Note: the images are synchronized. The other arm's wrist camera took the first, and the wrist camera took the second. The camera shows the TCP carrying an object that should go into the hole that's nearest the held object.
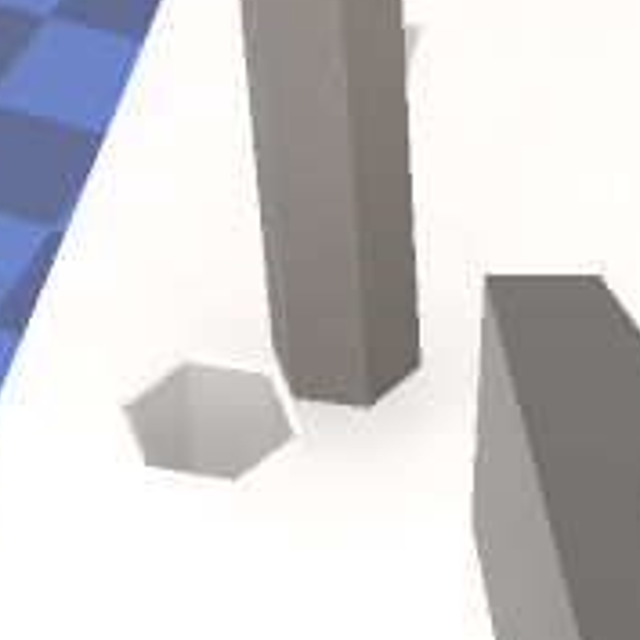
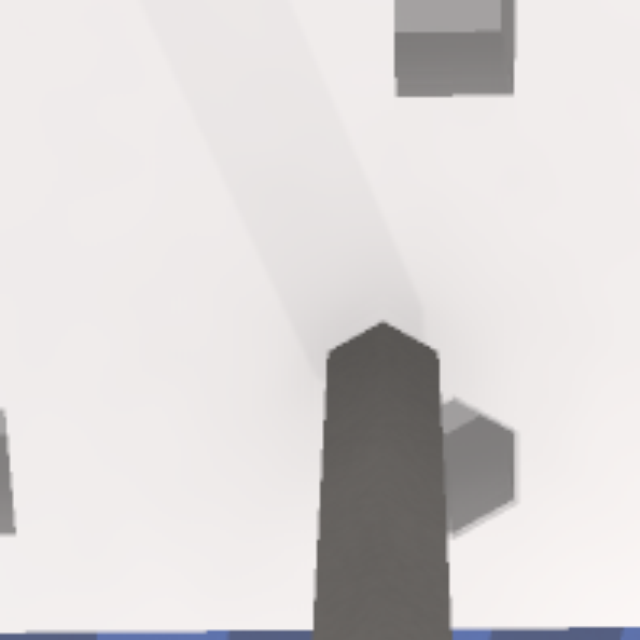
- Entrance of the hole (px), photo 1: [210, 415]
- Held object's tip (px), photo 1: [346, 357]
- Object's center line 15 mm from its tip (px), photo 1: [332, 161]
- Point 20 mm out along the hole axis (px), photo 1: [201, 156]
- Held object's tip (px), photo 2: [383, 382]
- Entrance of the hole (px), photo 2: [453, 468]
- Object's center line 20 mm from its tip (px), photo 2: [382, 501]
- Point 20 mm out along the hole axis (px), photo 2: [460, 576]
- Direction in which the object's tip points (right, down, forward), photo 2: [0.00, -0.55, 0.84]
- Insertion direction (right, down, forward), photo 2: [0.00, -0.50, 0.87]
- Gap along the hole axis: 1.5 mm
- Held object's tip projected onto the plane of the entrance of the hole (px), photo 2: [383, 375]
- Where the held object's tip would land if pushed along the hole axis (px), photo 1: [346, 375]

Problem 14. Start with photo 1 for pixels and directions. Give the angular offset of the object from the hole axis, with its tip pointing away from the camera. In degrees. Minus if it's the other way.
-1

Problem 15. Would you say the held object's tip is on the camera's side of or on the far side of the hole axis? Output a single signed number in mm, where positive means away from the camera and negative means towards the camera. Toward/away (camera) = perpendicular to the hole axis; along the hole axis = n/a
3.1

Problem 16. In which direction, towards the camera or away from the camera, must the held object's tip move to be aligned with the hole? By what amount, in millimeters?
3.1 mm towards

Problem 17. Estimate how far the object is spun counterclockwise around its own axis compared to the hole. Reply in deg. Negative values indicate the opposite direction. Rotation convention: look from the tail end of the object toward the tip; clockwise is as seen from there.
-1

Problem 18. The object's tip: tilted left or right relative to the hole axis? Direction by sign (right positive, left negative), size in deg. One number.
3

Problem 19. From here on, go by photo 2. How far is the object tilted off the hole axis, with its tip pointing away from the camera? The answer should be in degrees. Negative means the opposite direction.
-3

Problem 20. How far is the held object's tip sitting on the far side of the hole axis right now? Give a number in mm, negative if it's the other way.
-7.1

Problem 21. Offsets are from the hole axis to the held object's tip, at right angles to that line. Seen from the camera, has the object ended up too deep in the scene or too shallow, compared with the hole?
Too shallow
